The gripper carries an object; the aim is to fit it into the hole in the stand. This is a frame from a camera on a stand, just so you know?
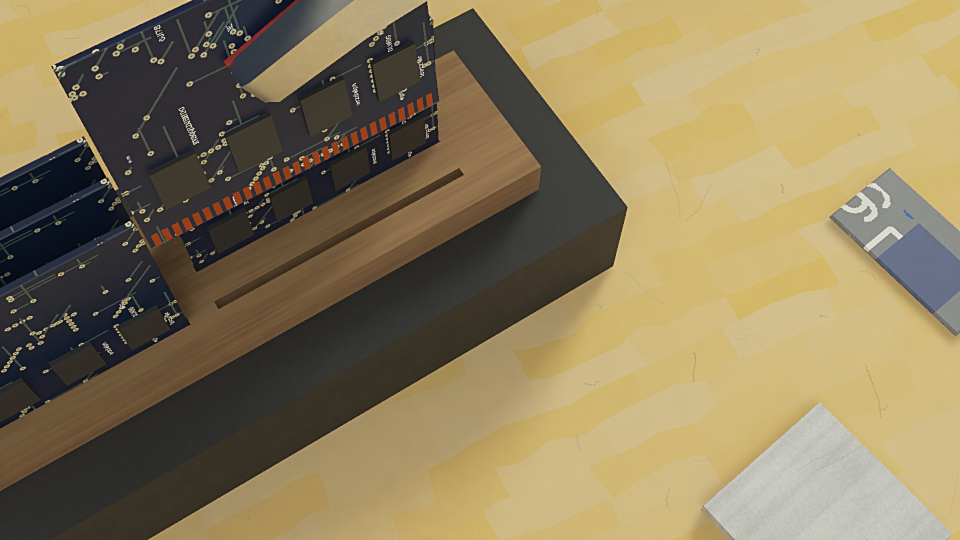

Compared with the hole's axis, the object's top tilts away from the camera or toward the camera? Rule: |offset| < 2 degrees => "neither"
away
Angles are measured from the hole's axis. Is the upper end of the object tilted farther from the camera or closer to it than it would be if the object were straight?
farther
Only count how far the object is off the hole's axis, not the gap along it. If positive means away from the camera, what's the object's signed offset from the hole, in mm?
-3.8 mm
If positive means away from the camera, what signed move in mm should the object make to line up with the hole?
+3.8 mm
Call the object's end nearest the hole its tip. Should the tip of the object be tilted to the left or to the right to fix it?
The tip should be tilted to the left.
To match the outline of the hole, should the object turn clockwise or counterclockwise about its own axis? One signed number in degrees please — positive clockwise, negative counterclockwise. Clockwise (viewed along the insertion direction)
-1
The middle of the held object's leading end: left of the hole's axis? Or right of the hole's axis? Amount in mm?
left, 5.5 mm
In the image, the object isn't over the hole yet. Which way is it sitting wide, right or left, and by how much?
Left, 5.5 mm
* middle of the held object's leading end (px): (298, 171)
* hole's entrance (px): (342, 236)
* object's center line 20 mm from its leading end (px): (277, 104)
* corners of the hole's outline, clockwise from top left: (216, 300), (457, 169), (462, 176), (220, 308)
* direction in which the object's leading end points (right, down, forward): [0.05, 0.49, 0.87]
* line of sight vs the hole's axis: 28 degrees
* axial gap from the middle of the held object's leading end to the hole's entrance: 36.5 mm
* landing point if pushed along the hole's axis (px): (320, 257)
